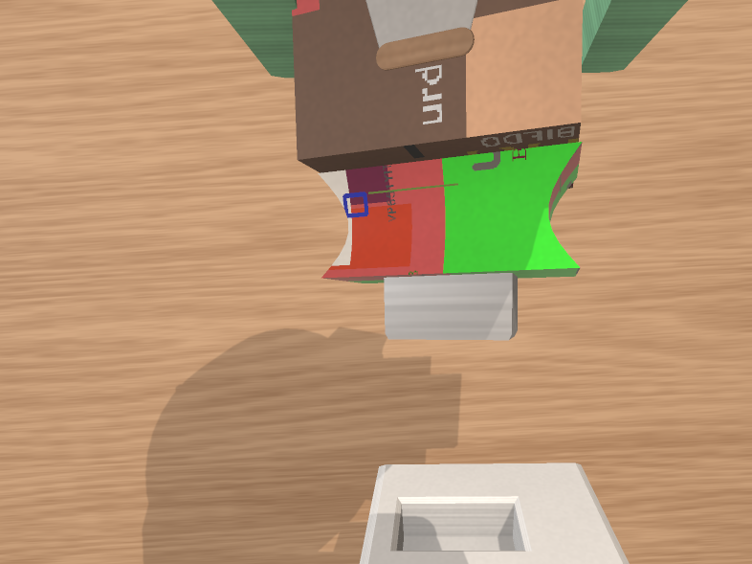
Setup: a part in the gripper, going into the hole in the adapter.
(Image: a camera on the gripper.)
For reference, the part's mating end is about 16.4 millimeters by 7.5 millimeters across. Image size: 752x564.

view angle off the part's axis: 86°
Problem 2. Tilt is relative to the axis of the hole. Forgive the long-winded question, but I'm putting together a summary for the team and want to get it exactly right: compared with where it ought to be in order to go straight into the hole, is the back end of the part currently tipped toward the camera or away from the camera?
Away
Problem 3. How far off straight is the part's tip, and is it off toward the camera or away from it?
17°, toward the camera
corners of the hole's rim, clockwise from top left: (401, 500), (514, 499), (525, 546), (396, 546)
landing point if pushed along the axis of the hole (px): (454, 513)
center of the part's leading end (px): (452, 337)
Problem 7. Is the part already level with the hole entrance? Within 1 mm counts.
no
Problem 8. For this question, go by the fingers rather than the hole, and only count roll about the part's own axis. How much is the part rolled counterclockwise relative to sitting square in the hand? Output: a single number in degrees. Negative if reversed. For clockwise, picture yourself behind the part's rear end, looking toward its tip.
-18
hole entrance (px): (459, 521)
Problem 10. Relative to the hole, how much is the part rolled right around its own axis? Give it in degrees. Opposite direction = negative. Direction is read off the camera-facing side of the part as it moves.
-15
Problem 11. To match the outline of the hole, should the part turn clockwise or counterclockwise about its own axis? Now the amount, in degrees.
counterclockwise, 15°
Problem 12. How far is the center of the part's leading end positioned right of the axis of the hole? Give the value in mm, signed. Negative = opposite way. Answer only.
-1
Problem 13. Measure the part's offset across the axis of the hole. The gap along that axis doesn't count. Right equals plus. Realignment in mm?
1 mm
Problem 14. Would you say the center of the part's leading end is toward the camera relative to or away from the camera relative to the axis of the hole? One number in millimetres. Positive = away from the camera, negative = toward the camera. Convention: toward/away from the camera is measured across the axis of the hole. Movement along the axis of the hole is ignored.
2
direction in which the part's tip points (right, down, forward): [0.01, 1.00, 0.08]
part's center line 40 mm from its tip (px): (449, 22)
